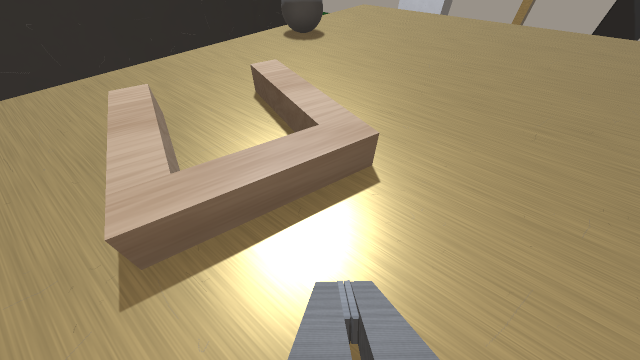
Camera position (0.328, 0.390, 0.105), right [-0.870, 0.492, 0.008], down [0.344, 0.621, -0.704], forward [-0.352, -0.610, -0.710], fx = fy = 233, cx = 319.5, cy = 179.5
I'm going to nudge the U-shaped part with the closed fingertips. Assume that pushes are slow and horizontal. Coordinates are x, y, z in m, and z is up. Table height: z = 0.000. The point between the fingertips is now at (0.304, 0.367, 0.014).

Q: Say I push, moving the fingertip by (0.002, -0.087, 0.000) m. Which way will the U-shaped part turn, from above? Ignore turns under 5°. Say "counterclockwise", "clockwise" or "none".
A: none
